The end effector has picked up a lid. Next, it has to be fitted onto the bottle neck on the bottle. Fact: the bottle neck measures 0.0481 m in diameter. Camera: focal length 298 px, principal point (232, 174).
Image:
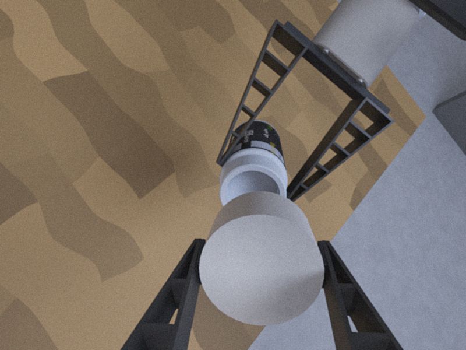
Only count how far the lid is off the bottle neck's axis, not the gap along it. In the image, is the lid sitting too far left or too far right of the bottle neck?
Right
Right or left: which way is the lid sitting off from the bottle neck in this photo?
right
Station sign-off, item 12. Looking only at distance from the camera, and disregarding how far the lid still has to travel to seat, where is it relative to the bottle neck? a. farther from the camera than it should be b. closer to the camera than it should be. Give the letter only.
b
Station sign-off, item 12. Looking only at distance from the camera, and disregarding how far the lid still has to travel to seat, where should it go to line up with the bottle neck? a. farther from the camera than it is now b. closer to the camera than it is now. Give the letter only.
a
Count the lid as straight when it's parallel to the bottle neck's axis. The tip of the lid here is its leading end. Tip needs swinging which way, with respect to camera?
Toward the camera.
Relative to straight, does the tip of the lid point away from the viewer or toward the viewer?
away
